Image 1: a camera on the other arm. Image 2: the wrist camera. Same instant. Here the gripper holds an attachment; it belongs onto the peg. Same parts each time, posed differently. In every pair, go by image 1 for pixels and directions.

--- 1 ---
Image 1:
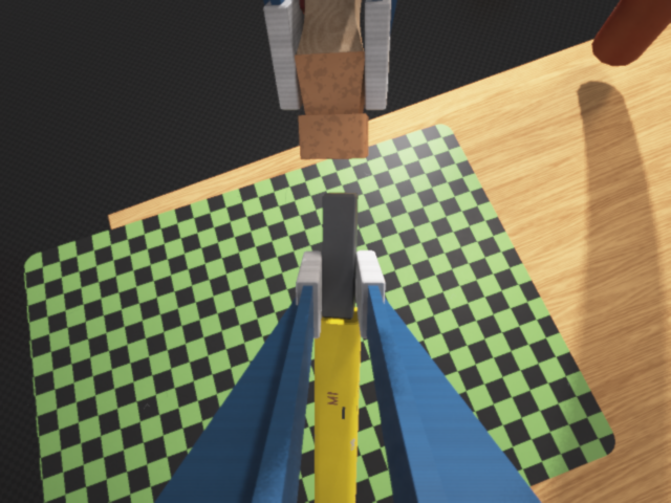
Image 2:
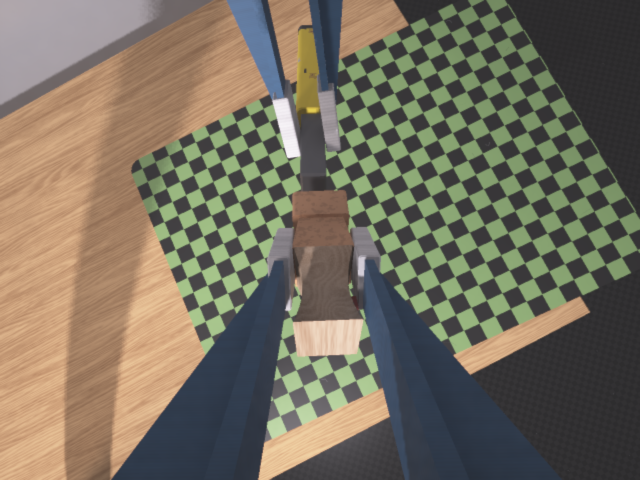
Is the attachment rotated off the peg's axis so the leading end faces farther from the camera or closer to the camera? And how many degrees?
farther, 5°

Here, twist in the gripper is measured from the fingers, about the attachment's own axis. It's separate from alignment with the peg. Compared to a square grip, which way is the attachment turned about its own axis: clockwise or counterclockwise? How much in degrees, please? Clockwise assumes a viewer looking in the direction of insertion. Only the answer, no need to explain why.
0°

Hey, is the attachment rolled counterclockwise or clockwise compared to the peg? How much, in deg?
0°

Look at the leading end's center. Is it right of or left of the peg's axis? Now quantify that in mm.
left, 2.1 mm

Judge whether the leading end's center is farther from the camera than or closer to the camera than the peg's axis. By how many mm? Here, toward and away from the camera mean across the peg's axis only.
farther, 3.9 mm
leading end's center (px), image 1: (336,157)
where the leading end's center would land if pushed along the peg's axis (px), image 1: (335,192)
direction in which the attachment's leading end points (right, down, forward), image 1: [0.02, 0.95, 0.30]

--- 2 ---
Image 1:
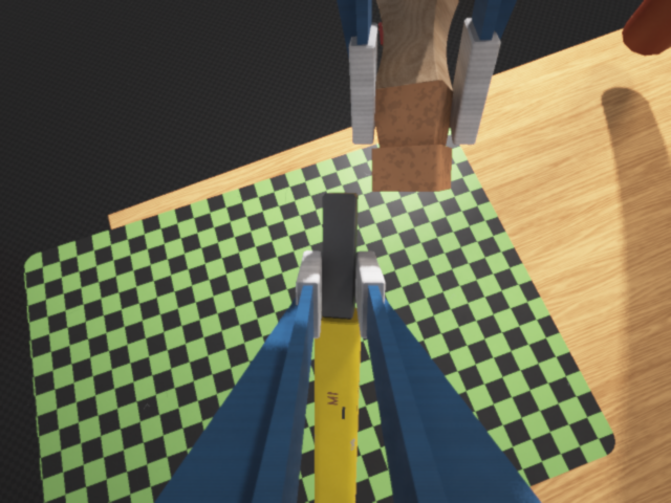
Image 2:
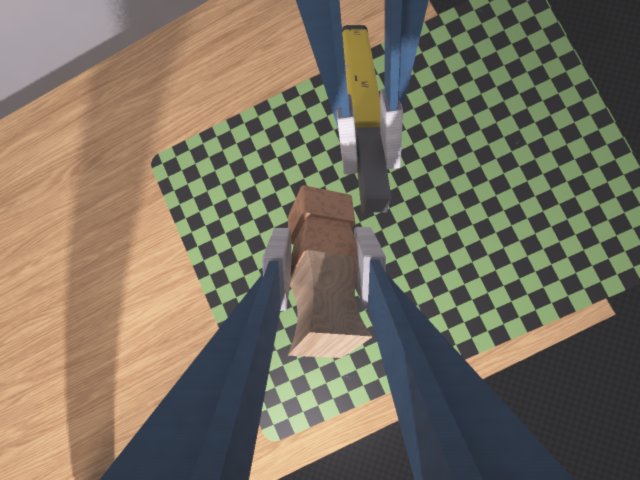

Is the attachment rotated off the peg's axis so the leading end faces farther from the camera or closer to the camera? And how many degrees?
0°

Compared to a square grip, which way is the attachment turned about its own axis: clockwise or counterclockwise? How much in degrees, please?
clockwise, 19°

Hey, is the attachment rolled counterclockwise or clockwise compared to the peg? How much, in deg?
clockwise, 19°

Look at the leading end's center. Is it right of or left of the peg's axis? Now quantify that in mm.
right, 26.7 mm

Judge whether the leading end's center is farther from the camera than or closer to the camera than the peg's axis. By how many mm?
closer, 2.7 mm
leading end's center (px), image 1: (412,190)
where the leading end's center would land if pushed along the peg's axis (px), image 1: (412,194)
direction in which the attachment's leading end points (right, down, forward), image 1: [0.02, 0.98, 0.21]

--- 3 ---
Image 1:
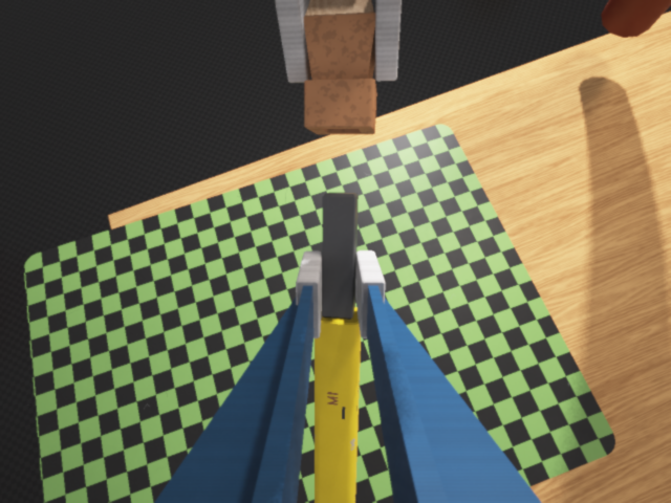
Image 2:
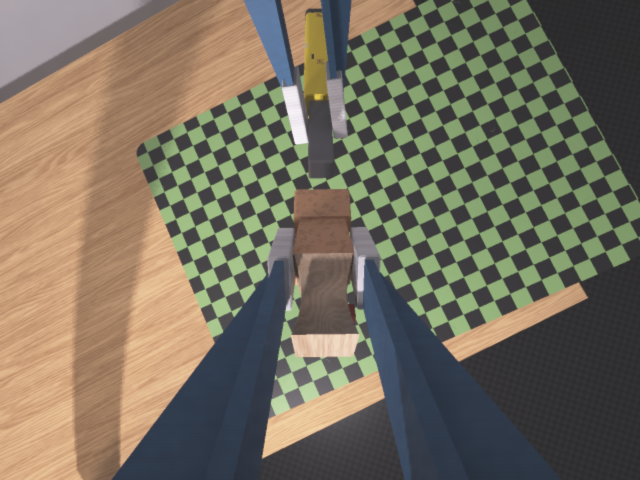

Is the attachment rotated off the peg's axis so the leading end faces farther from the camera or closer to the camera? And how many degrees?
0°

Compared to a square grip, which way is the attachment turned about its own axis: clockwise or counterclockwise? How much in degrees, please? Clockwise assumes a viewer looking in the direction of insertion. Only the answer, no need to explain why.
0°

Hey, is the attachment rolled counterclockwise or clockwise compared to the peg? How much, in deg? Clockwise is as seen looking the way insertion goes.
0°

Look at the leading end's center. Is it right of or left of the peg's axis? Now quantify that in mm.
0.0 mm

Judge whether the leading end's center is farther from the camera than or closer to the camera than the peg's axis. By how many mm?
0.0 mm
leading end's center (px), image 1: (342,131)
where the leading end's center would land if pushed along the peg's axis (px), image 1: (341,193)
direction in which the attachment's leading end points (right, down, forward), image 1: [-0.01, 0.98, 0.22]

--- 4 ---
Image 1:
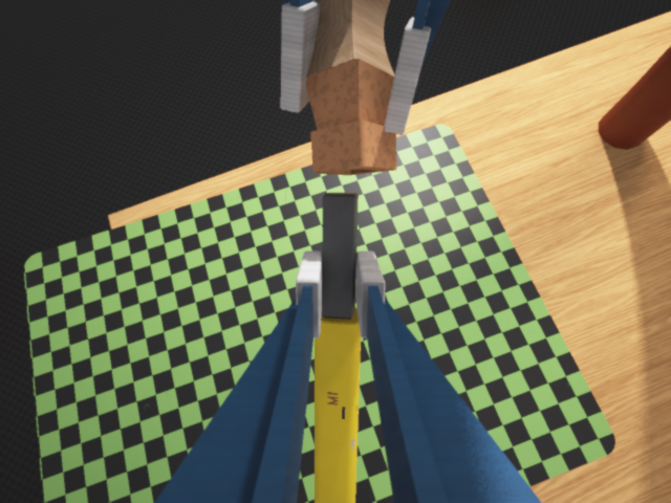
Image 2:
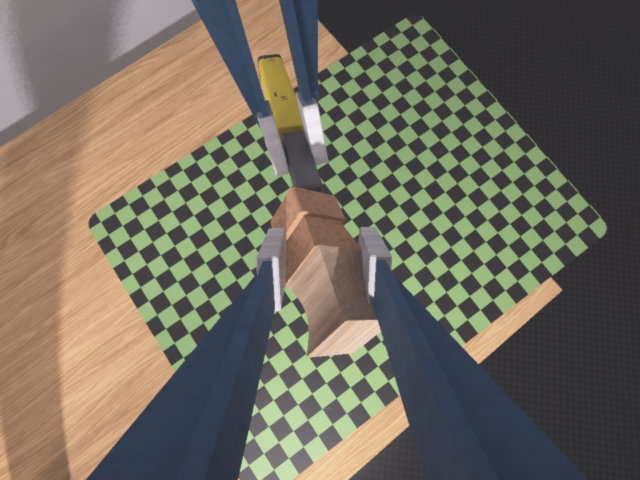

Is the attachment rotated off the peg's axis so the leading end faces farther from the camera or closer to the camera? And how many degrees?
closer, 5°

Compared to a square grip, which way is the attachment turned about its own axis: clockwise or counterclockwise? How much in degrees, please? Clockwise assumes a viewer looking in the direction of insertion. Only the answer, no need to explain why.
clockwise, 31°

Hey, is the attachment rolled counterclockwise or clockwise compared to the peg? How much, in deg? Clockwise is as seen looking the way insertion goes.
clockwise, 31°

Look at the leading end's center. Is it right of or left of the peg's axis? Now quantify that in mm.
right, 5.3 mm

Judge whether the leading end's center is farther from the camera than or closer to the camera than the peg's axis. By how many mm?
closer, 0.7 mm
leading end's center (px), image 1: (355,171)
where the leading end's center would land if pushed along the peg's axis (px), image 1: (354,193)
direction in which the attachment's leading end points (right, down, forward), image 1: [0.05, 0.99, 0.13]

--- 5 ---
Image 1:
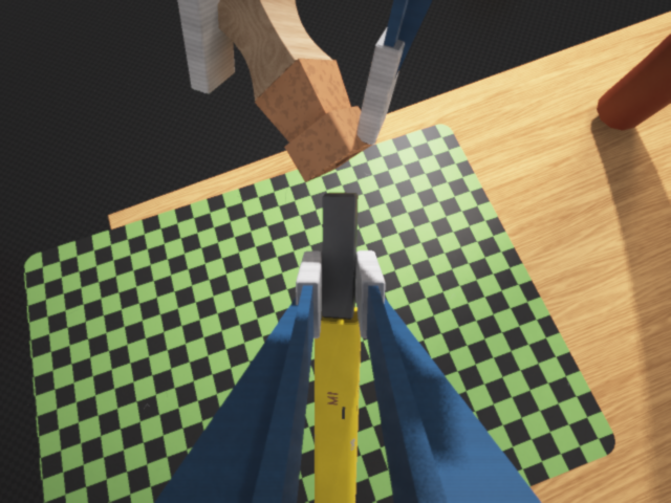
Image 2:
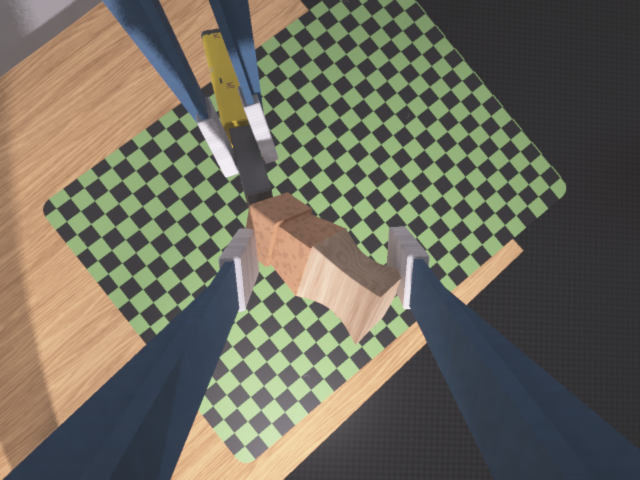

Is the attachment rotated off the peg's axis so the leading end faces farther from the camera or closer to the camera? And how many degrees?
closer, 3°

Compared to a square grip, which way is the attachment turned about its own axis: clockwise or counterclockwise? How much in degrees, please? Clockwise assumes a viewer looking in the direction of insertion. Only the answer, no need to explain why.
clockwise, 23°

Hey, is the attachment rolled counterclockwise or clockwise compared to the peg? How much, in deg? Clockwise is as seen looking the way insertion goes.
clockwise, 24°

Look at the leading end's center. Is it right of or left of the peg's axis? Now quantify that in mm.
0.0 mm

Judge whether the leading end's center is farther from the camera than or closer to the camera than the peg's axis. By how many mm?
farther, 0.2 mm
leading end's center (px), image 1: (341,162)
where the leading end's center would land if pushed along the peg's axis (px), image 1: (341,193)
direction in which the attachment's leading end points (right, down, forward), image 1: [0.50, 0.85, 0.13]

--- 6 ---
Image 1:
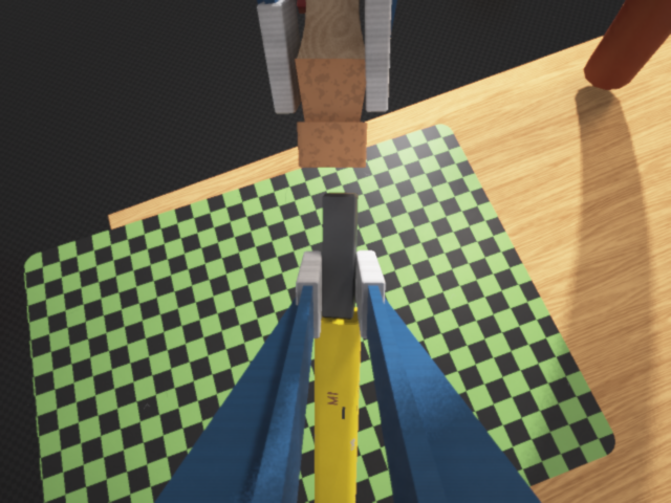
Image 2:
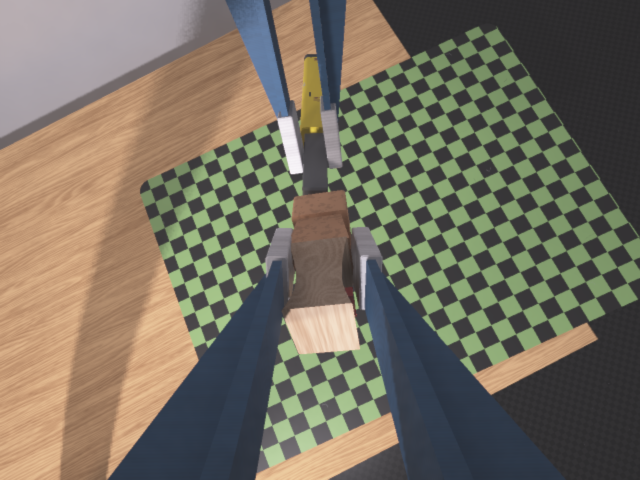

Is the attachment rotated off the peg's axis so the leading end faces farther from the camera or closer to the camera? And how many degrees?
farther, 7°

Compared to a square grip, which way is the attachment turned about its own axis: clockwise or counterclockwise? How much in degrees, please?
counterclockwise, 9°

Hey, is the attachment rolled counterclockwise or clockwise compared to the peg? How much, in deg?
counterclockwise, 9°

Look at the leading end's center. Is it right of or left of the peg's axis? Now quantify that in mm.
left, 3.7 mm

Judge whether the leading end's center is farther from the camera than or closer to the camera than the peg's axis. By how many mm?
farther, 0.3 mm
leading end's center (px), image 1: (331,164)
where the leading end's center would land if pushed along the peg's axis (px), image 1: (331,192)
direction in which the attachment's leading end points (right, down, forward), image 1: [0.00, 0.94, 0.34]
